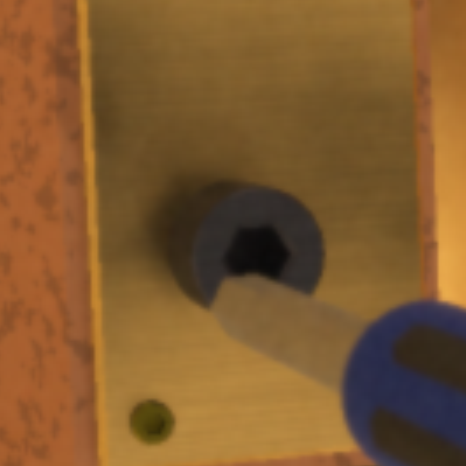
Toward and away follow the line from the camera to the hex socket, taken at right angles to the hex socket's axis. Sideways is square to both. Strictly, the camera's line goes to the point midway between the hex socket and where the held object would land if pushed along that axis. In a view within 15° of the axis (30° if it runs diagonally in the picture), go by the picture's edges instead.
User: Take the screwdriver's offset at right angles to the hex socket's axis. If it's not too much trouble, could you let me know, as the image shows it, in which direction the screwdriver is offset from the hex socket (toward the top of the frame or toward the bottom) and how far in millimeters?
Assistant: Toward the bottom of the frame, 5 mm
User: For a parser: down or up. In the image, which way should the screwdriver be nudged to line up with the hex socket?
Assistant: up
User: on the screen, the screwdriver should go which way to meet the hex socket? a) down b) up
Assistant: b
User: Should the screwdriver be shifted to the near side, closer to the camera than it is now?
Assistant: No
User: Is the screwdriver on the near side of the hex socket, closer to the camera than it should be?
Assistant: Yes
